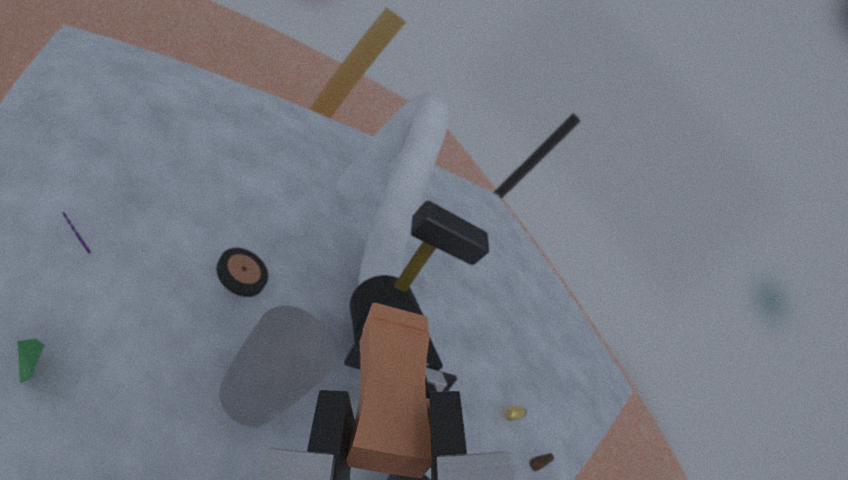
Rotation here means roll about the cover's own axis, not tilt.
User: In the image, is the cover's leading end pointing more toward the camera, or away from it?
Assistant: away
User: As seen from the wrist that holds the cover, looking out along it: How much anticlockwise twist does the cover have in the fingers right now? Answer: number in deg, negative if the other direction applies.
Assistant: -20
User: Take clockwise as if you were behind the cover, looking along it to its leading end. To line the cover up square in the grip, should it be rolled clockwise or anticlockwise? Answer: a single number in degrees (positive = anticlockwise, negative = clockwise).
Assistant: +20
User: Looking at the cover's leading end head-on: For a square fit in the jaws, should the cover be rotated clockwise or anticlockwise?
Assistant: clockwise
